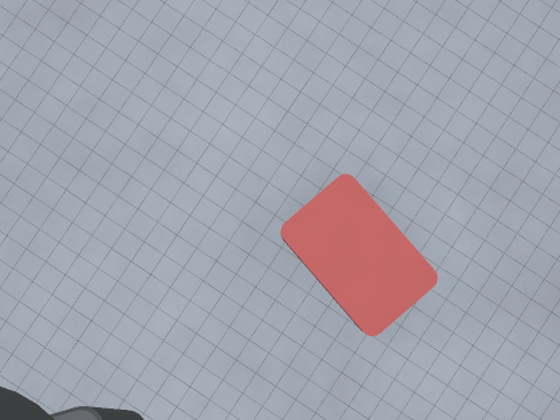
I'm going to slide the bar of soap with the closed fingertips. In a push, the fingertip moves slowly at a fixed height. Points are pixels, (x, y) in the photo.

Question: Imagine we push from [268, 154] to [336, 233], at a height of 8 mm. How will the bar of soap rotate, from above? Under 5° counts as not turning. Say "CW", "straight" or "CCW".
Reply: straight
